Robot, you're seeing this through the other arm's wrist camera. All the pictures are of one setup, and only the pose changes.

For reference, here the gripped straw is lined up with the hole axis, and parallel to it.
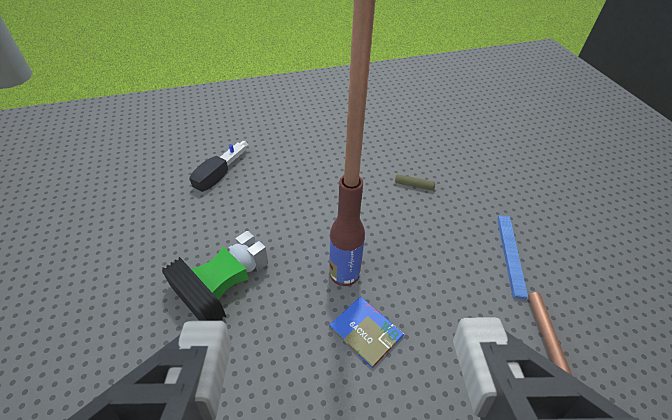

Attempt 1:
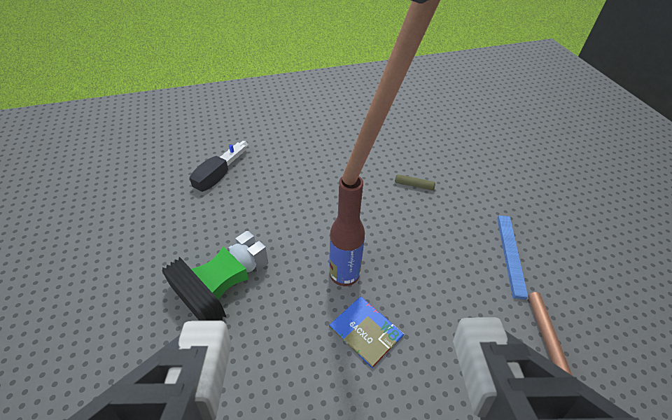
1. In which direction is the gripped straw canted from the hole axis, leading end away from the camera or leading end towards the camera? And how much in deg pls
Away, 13.8°
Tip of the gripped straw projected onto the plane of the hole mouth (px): x=349, y=180
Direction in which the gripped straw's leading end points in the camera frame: [-0.19, 0.45, 0.87]

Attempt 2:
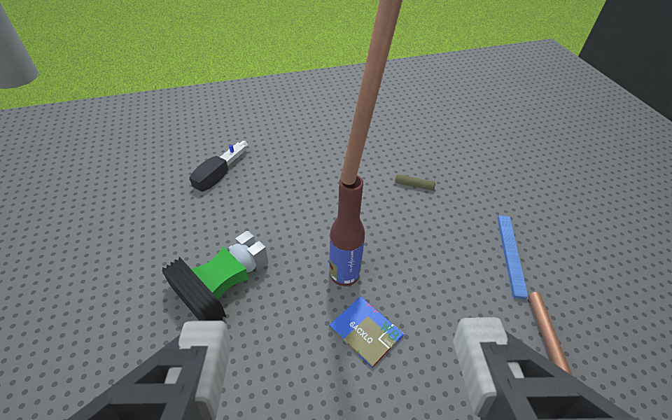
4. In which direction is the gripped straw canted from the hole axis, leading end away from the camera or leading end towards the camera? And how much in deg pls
Away, 0.7°
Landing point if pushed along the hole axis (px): x=347, y=185
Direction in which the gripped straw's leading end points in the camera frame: [-0.15, 0.65, 0.75]

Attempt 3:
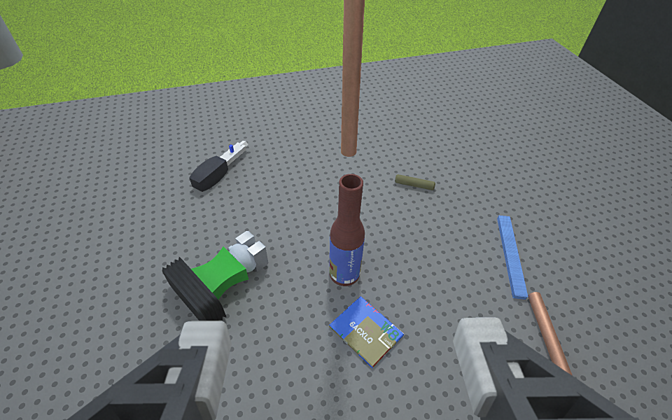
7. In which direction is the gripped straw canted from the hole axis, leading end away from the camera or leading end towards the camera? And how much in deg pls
Towards, 1.6°
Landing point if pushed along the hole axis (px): x=347, y=177
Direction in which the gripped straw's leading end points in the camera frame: [-0.01, 0.69, 0.72]
